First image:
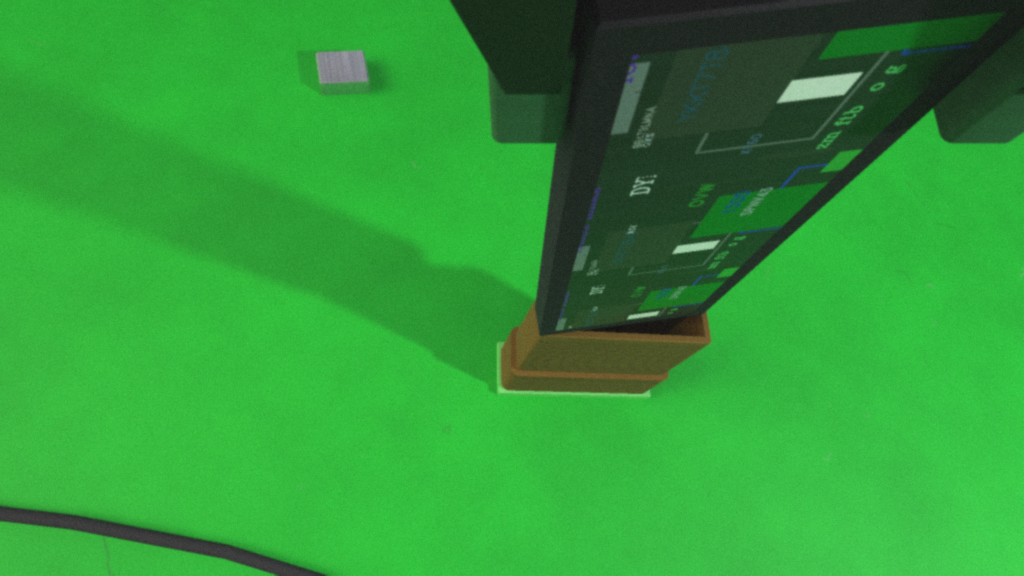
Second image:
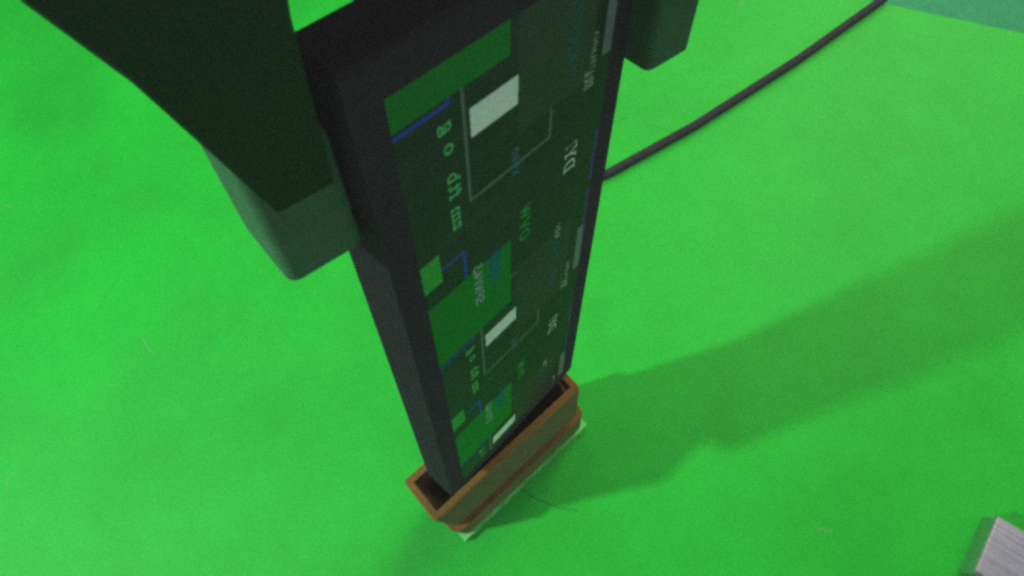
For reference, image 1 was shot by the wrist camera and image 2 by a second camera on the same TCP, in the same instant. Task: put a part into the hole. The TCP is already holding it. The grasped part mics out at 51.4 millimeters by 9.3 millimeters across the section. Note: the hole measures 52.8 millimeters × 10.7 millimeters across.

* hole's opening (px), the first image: x=626, y=317
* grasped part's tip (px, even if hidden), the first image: x=618, y=311
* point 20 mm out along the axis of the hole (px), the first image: x=651, y=292
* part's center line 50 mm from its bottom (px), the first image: x=655, y=251
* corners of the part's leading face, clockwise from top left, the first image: x=536, y=309, x=694, y=287, x=701, y=312, x=540, y=334
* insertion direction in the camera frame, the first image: [-0.19, 0.40, 0.90]
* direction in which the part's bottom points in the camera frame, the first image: [0.00, 0.31, 0.95]
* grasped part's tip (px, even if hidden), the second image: x=503, y=419
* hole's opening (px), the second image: x=493, y=433
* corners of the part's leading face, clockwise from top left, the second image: x=547, y=353, x=568, y=369, x=452, y=494, x=431, y=474
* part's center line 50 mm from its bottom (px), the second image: x=500, y=330
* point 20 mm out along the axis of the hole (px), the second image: x=486, y=420
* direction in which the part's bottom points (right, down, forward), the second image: [0.00, 0.57, 0.82]
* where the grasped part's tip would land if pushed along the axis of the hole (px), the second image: x=504, y=422
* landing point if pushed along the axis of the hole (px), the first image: x=612, y=317
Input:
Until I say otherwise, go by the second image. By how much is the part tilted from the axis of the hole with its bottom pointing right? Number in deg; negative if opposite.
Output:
-4
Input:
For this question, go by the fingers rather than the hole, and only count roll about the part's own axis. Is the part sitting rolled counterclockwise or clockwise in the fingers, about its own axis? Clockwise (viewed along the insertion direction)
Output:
counterclockwise
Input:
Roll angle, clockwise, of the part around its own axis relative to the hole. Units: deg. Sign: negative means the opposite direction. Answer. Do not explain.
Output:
-7
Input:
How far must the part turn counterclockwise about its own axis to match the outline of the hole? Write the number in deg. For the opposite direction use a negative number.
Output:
-7
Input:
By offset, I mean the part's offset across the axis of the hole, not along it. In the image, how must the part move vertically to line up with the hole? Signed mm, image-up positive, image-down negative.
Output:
-3.2 mm
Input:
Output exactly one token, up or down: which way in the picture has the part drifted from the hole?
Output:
up
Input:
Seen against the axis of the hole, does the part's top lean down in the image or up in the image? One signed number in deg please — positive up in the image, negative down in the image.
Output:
12
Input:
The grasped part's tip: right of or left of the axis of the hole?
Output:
right
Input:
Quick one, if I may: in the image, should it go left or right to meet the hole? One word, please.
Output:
left
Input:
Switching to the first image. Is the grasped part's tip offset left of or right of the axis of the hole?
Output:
left
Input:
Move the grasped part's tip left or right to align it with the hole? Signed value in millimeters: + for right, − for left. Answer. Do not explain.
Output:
4.6
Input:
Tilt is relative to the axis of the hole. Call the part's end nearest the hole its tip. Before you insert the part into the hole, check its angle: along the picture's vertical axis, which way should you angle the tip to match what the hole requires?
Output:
Down
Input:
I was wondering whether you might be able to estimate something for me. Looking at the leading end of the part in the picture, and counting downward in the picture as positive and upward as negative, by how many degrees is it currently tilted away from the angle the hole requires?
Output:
-6°
